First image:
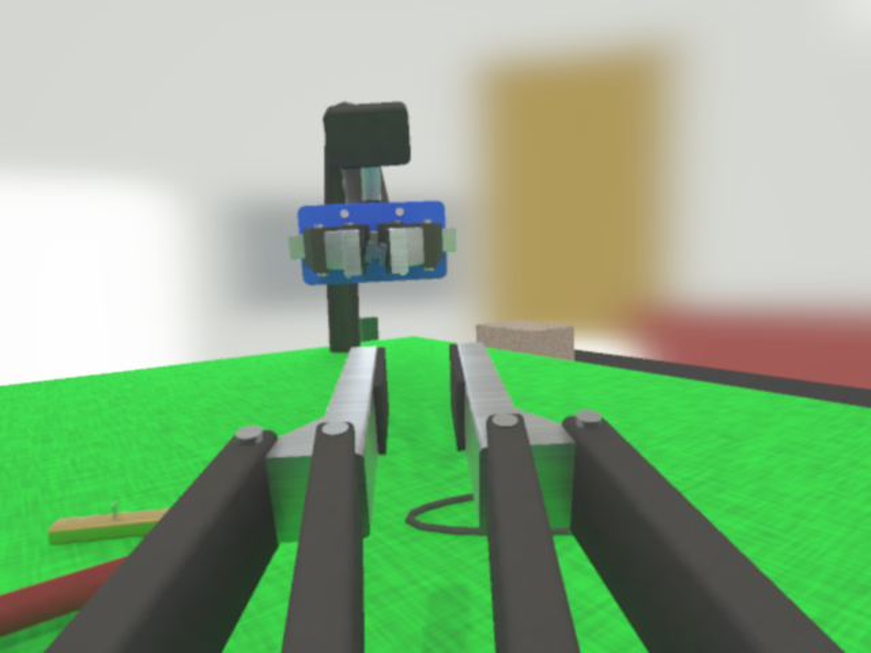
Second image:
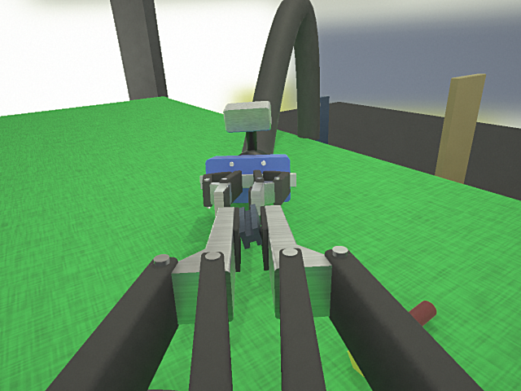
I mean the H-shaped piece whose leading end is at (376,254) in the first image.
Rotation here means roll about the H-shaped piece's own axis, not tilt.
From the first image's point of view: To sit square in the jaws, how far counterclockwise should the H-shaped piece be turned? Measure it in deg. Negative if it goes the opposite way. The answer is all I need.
14
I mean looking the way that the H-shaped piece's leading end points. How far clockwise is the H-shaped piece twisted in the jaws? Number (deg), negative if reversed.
-14
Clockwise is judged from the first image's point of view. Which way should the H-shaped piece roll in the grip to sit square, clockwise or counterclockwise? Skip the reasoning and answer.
counterclockwise
